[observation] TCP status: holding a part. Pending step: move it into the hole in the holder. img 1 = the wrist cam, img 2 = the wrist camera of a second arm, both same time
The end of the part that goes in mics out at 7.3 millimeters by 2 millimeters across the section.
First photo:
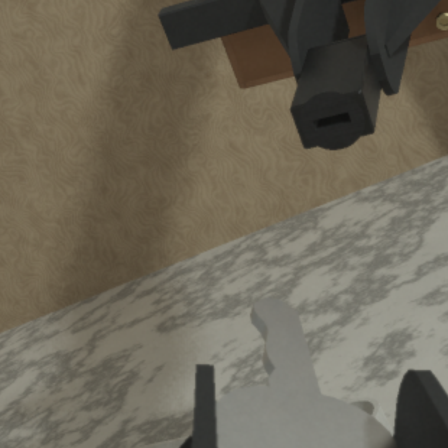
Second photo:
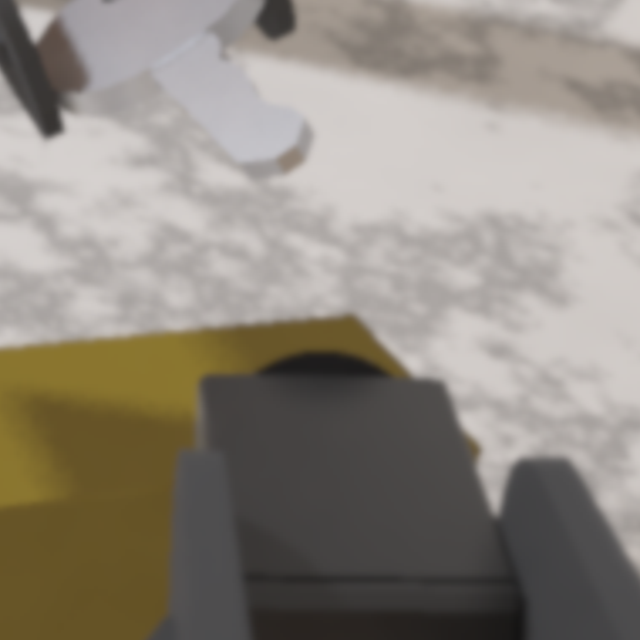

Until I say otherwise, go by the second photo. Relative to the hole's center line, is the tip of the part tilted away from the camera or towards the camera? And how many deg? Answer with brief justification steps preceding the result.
Tip at [290, 159]
30 mm back along its center line: [177, 52]
If it were straight, that would be at [268, 75]
The difference has a component of 47.4 px towards the camera
At about 10.02 px/mm, that's 47.4 / 10.02 = 4.7 mm
Its rear end leans asin(4.7 / 30) = 9° that way, so its tip points away from the camera
Answer: Away, 9 degrees
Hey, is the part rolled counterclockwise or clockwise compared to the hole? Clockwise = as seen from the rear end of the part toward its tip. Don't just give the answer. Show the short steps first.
Across its tip, its midline runs from [280, 167] to [300, 152]
Matched to the hole, that would run from [278, 160] to [302, 159]
So it's rolled about 33° clockwise
Answer: Clockwise
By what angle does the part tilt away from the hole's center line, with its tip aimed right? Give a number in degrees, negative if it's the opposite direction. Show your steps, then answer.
Tip at [290, 159]
30 mm back along its center line: [177, 52]
If it were straight, that would be at [268, 75]
The difference has a component of 82.4 px left
At about 10.3 px/mm, that's 82.4 / 10.3 = 8.0 mm
Its rear end leans asin(8.0 / 30) = 15° that way, so its tip points right
Answer: 15
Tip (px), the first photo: [271, 304]
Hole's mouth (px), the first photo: [332, 121]
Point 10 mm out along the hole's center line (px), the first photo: [326, 144]
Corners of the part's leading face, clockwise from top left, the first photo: [265, 297], [279, 299], [276, 311], [262, 308]
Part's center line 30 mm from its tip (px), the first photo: [296, 410]
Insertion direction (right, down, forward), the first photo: [0.15, -0.55, 0.82]
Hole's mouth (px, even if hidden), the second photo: [319, 450]
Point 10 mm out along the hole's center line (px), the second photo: [306, 391]
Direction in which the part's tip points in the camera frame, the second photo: [0.36, 0.36, -0.86]
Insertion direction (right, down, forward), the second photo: [0.07, 0.29, -0.95]
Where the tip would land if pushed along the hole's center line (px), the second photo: [364, 437]
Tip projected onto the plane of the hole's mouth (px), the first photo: [317, 120]
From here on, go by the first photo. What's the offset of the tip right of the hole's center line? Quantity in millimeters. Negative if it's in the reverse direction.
-2.8
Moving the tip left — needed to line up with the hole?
No
